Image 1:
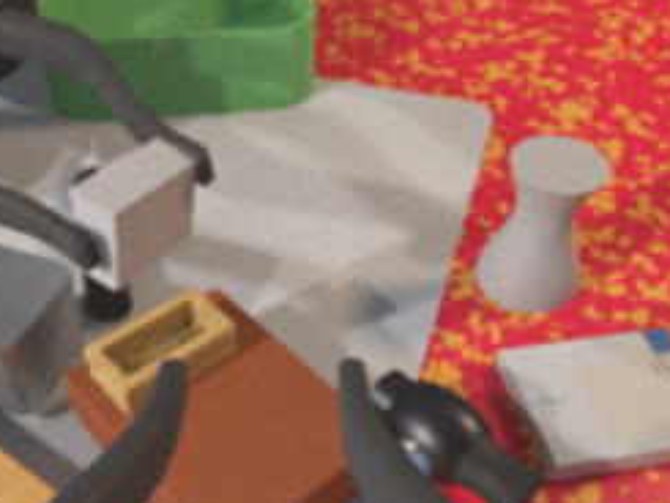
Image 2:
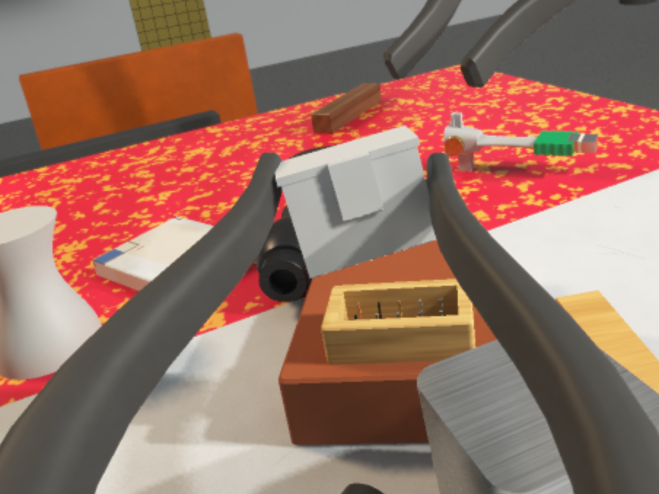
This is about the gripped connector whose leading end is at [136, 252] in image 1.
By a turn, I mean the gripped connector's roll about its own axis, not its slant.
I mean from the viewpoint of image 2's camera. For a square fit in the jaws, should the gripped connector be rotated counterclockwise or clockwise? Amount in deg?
Clockwise, 10°
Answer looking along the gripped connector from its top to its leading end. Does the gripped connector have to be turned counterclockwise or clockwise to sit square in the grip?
Clockwise
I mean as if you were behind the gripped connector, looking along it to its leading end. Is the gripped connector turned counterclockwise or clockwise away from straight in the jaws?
Counterclockwise
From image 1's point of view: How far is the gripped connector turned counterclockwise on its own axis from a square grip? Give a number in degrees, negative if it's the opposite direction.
10
